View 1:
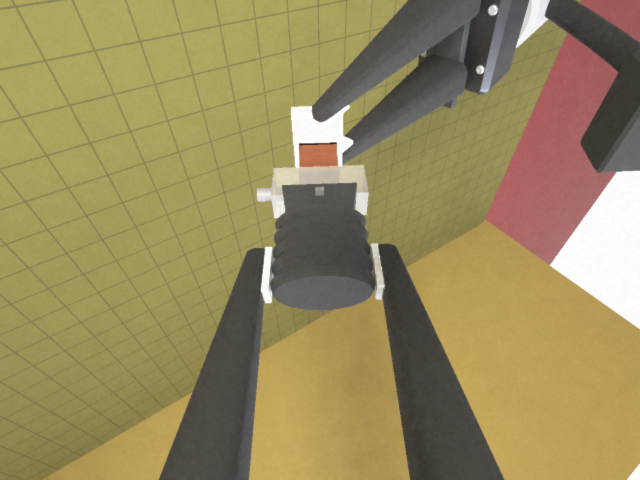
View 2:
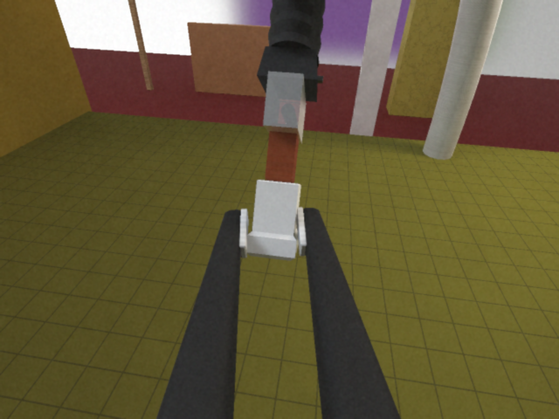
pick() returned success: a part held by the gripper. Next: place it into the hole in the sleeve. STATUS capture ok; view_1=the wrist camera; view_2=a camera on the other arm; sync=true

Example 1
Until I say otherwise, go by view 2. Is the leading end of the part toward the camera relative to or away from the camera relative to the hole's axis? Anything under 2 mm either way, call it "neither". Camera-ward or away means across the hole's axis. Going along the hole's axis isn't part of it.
neither
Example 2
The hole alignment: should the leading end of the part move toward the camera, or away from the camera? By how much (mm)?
0 mm
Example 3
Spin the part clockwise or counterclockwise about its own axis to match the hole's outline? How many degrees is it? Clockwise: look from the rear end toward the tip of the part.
0°
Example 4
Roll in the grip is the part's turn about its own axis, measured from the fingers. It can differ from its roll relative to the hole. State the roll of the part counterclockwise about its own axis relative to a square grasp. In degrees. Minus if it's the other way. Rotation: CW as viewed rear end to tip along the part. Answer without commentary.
0
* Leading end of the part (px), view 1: (318, 153)
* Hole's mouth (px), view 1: (318, 153)
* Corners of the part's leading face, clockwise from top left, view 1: (300, 145), (335, 144), (335, 162), (301, 163)
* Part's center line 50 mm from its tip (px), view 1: (320, 227)
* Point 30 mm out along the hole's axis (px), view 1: (319, 193)
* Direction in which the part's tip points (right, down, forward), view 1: [-0.03, -0.74, 0.68]
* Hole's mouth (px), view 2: (280, 182)
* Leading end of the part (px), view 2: (280, 181)
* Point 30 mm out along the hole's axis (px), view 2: (288, 108)
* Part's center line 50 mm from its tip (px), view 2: (293, 56)
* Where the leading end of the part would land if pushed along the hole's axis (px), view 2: (280, 182)
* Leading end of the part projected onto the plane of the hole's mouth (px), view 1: (318, 153)
